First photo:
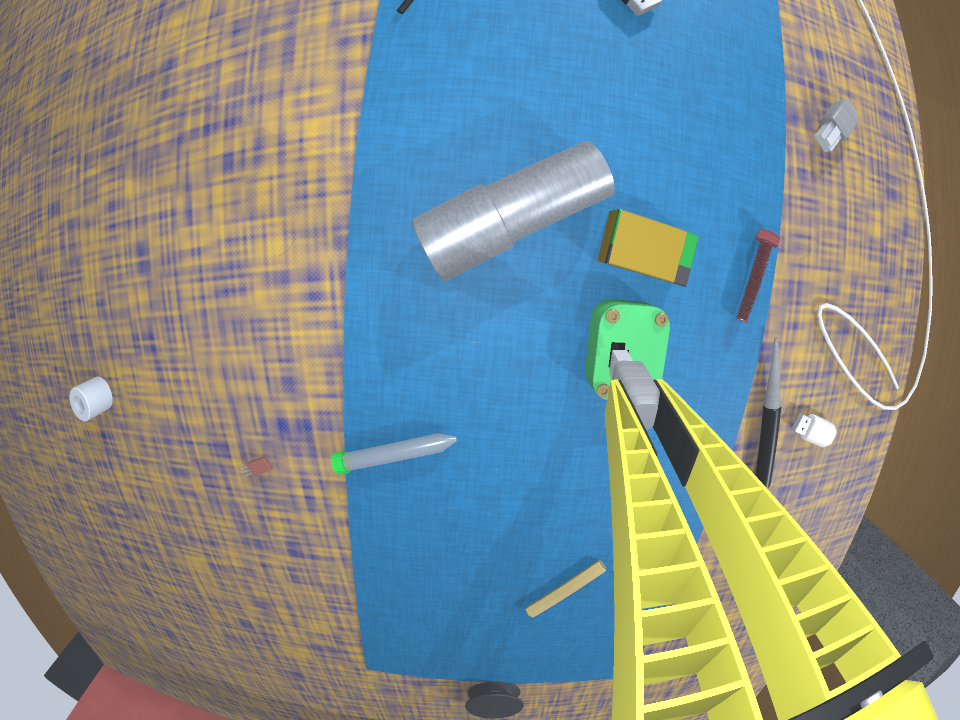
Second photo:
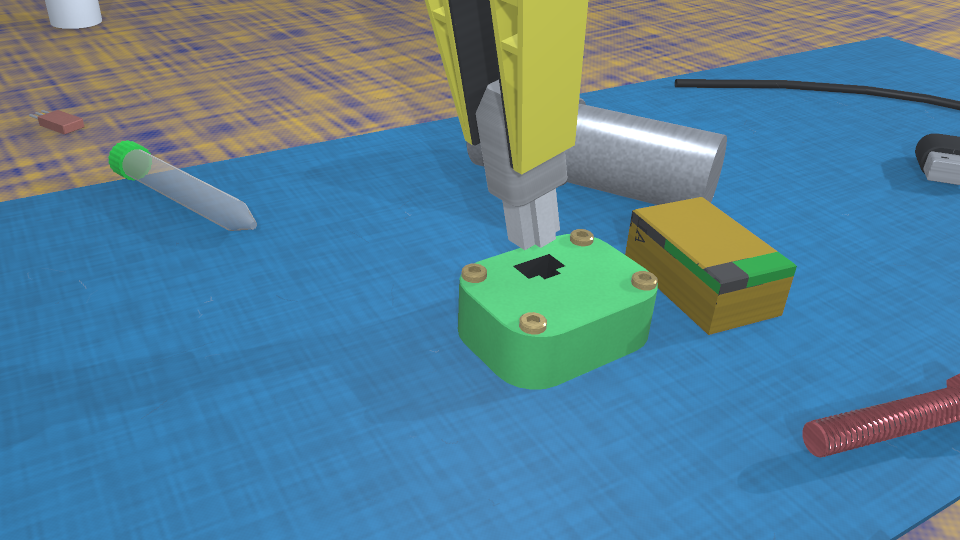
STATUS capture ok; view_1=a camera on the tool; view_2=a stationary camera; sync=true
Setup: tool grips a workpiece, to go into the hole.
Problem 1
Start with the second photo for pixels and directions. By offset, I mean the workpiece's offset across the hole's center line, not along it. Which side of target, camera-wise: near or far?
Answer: Far.
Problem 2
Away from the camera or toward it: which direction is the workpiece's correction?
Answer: Toward the camera.
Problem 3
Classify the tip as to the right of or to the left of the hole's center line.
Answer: Left
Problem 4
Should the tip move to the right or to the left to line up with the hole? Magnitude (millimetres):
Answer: Right, 2.0 mm
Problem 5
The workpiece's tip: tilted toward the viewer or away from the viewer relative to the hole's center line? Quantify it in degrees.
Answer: Away, 6 degrees
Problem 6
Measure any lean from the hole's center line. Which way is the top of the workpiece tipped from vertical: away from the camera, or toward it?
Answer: toward
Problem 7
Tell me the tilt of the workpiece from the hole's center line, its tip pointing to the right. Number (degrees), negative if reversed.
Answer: 10
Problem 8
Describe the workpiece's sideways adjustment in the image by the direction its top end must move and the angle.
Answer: Right, 10°
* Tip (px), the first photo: [617, 361]
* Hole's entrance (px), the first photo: [617, 355]
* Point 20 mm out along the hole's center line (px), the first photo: [631, 368]
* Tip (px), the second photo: [534, 235]
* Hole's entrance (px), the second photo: [539, 266]
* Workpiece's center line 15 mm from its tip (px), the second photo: [527, 185]
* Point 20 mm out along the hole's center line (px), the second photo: [545, 197]
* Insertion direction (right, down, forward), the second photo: [-0.04, 0.84, 0.54]
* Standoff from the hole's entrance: 8.2 mm
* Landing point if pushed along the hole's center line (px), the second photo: [531, 262]
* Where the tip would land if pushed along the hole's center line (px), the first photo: [612, 356]
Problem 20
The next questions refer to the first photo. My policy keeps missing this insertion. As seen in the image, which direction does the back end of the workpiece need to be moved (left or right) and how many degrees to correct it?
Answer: Right, 2 degrees
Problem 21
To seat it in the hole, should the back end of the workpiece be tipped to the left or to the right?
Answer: right
